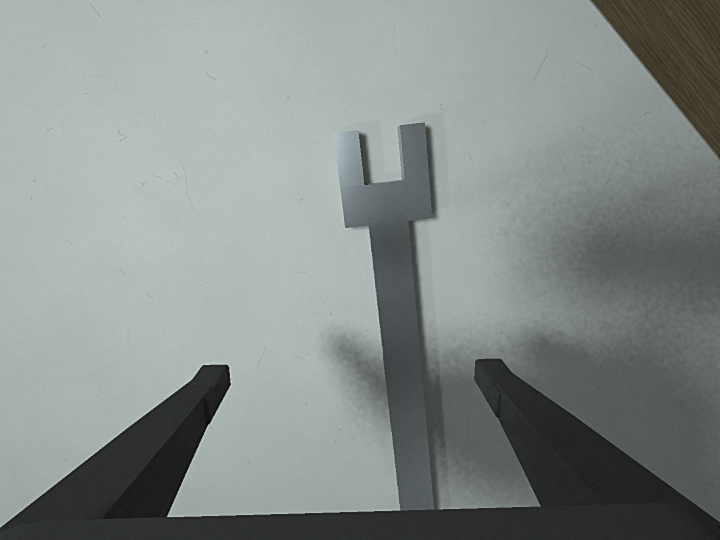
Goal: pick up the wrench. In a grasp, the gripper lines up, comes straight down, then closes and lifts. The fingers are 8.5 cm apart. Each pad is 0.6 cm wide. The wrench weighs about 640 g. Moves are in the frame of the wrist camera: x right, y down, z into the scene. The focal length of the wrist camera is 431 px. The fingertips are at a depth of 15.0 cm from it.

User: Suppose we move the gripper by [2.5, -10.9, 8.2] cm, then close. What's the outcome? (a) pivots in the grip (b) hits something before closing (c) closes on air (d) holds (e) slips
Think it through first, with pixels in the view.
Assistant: Open fingertips: [323, 135] and [480, 133]
Their height above the table: 0.4 cm
Way in: clear.
The fingers overlap it by 0.9 cm from their tips.
Width at the pads: 4.7 cm
Once gripped, the pads press on it head-on.
Weight: about 640 g
Center of mass: [398, 334], 11.5 cm horizontally from the middle of where it's gripped
That's more twist than the pads can resist.
Answer: a

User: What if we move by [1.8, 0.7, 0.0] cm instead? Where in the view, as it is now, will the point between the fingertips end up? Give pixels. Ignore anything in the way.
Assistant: [404, 393]

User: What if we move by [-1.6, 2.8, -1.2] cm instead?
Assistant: [302, 468]

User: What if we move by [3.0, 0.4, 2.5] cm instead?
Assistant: [426, 367]

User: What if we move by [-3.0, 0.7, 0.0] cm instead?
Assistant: [268, 393]

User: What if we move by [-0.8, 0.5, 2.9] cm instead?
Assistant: [335, 367]

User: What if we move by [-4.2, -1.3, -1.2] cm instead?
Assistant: [222, 340]

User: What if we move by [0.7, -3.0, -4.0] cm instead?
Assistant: [376, 292]

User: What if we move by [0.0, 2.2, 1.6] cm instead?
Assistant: [353, 418]
